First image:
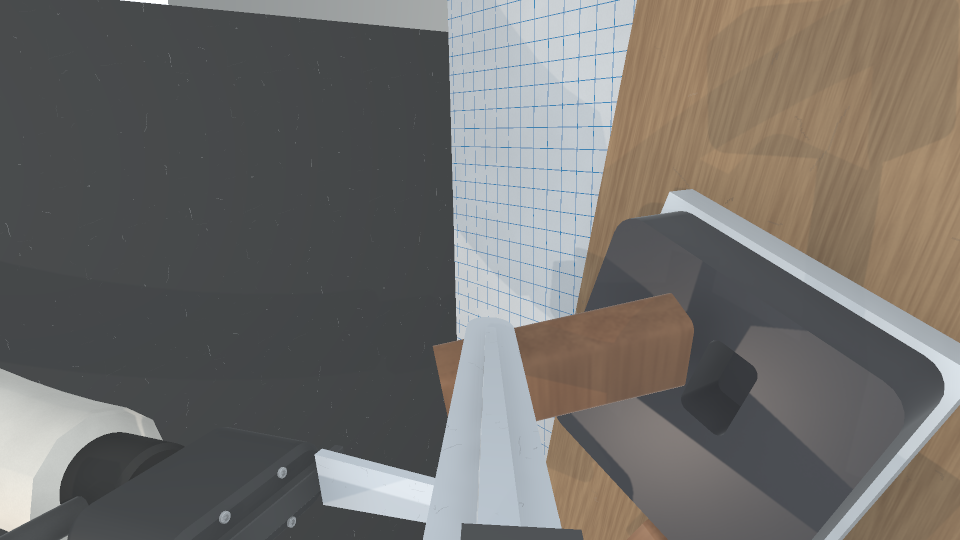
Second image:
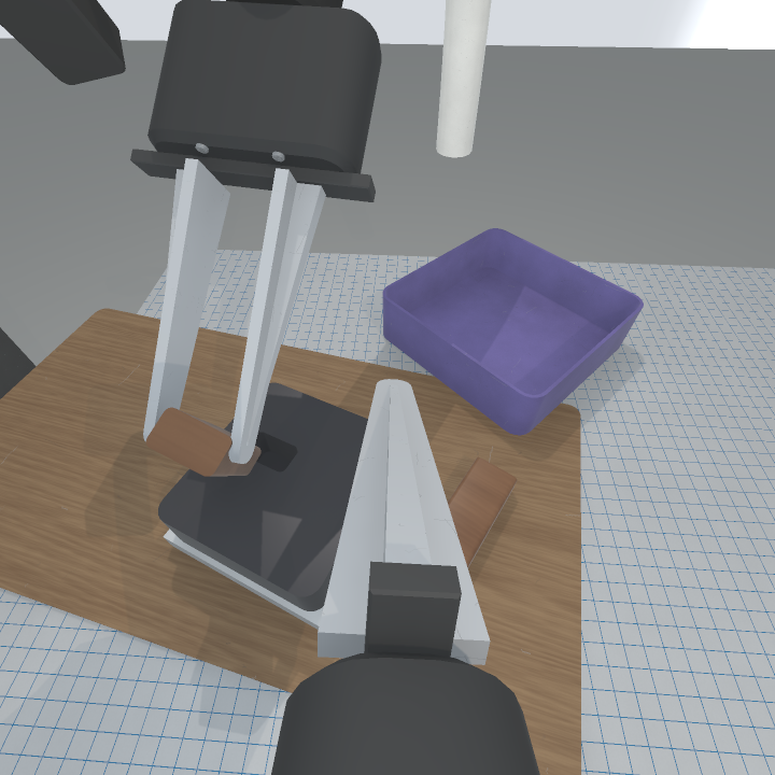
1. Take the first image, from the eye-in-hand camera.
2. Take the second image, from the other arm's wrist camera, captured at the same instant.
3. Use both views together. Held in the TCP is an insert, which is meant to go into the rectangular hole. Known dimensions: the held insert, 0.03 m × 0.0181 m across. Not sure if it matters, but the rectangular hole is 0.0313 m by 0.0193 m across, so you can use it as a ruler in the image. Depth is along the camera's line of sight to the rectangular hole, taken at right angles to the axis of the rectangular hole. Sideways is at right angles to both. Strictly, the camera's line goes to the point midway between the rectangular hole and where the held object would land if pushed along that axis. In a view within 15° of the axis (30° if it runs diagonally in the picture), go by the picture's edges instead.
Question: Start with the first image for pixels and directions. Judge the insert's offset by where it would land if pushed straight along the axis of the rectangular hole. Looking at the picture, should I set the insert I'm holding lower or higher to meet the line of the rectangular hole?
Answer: lower
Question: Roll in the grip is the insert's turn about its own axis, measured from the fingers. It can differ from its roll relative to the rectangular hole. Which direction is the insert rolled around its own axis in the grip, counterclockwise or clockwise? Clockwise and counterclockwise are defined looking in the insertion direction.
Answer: clockwise
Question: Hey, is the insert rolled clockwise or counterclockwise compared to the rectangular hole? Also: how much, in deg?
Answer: counterclockwise, 1°
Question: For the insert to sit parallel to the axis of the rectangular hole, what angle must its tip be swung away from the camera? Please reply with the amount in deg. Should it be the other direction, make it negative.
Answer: 28
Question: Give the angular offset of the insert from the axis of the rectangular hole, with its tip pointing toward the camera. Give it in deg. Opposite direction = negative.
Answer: 28
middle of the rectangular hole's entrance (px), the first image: (716, 388)
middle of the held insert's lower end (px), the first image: (676, 339)
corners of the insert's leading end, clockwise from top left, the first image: (668, 288), (695, 325), (684, 389), (660, 352)
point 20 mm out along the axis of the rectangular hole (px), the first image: (681, 404)
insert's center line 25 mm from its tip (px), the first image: (605, 356)
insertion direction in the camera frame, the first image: [0.80, -0.16, 0.58]
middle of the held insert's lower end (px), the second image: (232, 451)
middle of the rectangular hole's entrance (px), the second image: (270, 451)
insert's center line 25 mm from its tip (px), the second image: (221, 449)
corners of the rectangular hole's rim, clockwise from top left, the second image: (259, 430), (300, 448), (282, 473), (239, 453)
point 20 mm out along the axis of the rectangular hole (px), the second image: (263, 433)
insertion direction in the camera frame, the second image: [0.00, 0.64, 0.77]
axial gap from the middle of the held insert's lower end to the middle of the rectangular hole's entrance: 12 mm
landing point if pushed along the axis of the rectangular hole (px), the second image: (237, 462)
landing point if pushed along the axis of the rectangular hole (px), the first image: (698, 332)
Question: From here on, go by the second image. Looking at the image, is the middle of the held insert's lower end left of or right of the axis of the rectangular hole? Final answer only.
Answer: left
